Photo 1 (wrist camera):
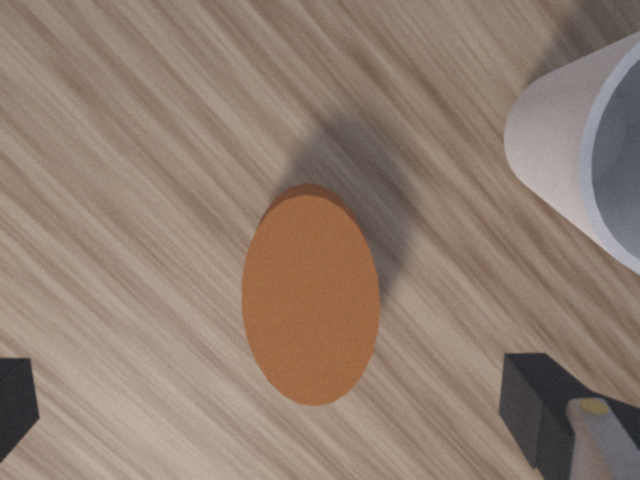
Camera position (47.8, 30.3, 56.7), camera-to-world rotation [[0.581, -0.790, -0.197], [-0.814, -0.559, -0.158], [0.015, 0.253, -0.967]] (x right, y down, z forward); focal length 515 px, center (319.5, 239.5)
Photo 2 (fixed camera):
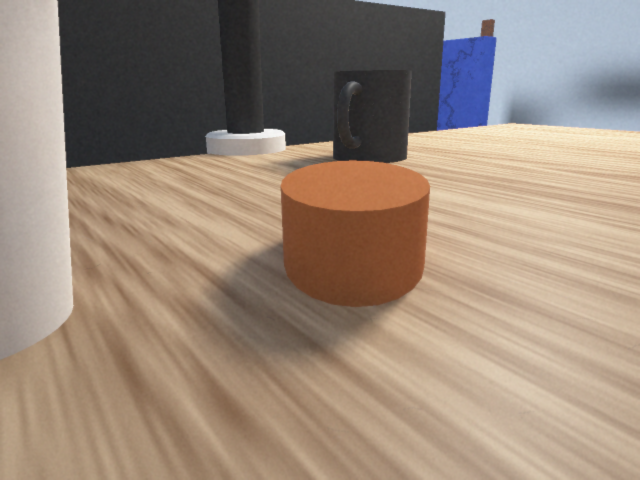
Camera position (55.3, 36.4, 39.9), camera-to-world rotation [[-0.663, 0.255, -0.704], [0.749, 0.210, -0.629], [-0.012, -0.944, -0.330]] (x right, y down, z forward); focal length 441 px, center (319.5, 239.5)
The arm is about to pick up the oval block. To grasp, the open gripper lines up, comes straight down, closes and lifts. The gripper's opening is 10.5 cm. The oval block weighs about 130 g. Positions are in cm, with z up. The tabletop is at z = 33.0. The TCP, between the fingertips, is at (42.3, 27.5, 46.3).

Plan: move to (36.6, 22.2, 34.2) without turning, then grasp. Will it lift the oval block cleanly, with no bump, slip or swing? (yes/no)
no

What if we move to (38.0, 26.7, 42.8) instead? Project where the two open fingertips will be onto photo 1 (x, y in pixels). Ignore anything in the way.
(52, 442) and (392, 438)

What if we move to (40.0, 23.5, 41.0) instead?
(190, 415) and (493, 412)

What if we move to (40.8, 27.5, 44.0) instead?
(53, 383) and (437, 379)

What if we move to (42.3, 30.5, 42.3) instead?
(14, 261) and (374, 258)
